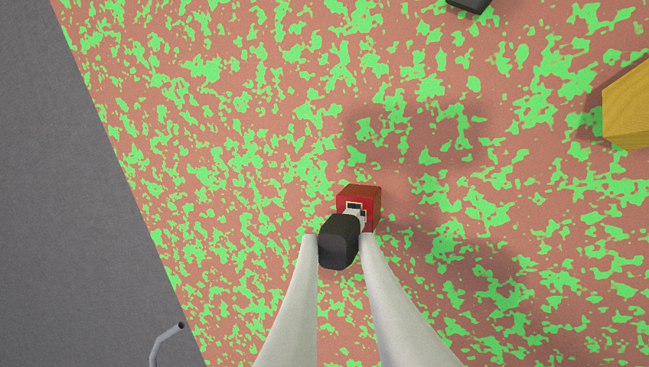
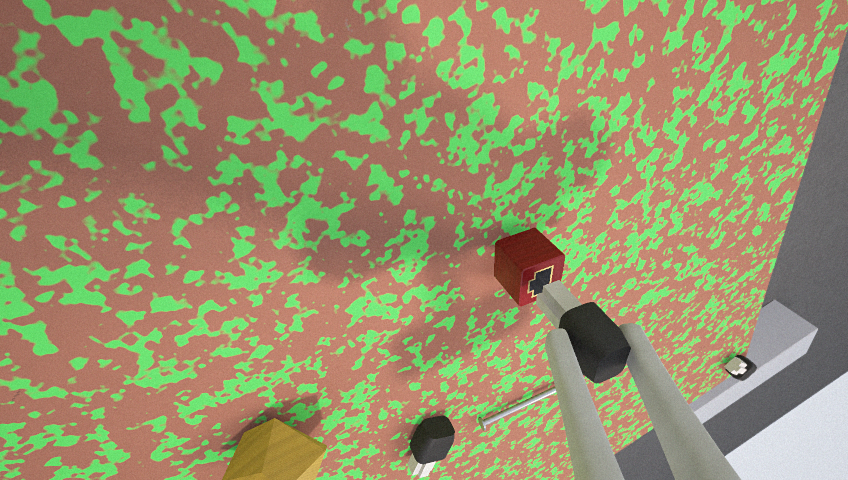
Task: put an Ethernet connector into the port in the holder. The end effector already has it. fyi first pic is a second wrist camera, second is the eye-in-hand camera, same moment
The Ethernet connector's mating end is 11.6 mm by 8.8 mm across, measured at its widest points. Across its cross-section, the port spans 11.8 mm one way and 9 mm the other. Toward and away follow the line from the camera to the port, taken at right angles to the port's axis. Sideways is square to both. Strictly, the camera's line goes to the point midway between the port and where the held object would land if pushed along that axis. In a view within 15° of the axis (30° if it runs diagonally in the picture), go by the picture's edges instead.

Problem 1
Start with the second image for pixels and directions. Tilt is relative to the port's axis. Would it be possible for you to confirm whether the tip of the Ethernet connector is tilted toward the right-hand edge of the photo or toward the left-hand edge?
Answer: It is tilted toward the right-hand edge.
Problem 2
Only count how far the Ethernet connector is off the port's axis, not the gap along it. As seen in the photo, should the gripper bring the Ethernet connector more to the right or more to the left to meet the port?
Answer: It should bring it more to the right.
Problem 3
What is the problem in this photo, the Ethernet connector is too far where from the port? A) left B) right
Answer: A
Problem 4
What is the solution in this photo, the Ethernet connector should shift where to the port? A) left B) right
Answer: B
